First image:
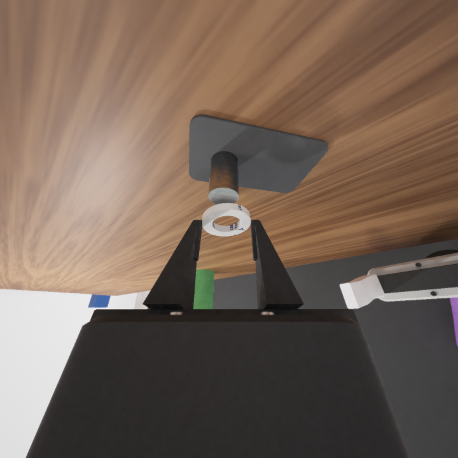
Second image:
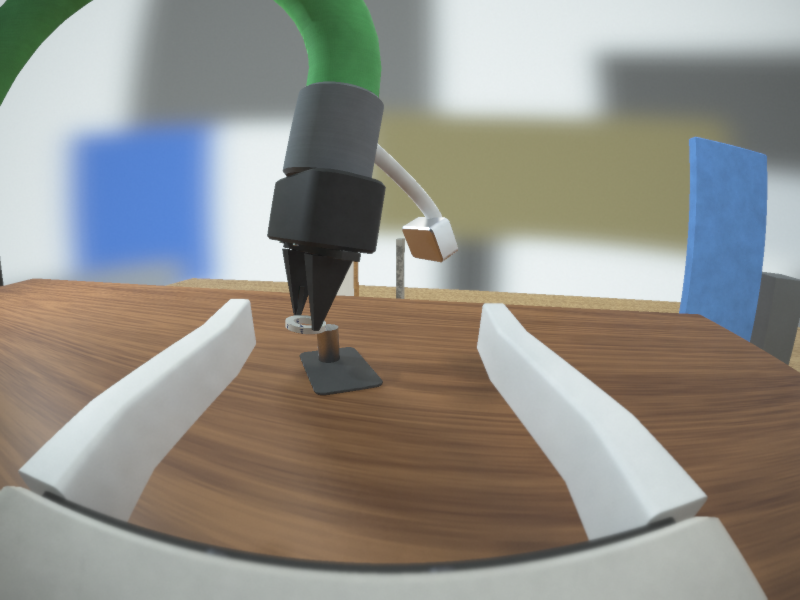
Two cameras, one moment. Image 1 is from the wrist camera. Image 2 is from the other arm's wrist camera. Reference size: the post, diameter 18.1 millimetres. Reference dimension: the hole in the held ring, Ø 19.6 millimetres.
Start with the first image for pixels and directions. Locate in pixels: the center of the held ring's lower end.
(226, 218)
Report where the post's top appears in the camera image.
(223, 197)
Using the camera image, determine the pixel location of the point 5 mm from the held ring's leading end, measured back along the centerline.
(226, 224)
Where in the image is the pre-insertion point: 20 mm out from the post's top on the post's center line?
(222, 227)
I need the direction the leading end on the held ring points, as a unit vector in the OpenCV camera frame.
[-0.07, -0.84, 0.54]
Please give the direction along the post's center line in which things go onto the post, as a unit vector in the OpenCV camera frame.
[0.00, -0.90, 0.44]
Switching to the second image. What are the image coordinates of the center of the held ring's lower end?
(305, 327)
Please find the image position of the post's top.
(327, 327)
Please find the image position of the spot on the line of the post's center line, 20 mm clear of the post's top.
(326, 303)
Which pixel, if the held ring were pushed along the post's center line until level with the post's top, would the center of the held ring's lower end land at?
(305, 331)
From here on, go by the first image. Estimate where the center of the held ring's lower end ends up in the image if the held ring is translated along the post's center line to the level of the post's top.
(226, 213)
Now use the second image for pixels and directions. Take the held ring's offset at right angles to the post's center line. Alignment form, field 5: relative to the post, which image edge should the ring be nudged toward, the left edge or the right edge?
Right edge
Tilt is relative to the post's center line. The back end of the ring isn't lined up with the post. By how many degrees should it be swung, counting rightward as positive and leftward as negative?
-8°
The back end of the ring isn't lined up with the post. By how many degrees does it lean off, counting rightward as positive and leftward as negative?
+8°
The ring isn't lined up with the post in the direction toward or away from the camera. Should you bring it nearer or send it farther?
Farther
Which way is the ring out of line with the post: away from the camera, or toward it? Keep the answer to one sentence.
It is out of line toward the camera.
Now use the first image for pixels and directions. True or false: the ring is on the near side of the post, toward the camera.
False
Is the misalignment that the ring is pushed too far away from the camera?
Yes
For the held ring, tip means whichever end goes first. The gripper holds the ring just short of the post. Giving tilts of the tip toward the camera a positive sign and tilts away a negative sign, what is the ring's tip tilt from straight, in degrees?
-7°
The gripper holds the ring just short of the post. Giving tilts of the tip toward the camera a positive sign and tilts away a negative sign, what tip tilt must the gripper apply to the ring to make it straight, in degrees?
+7°
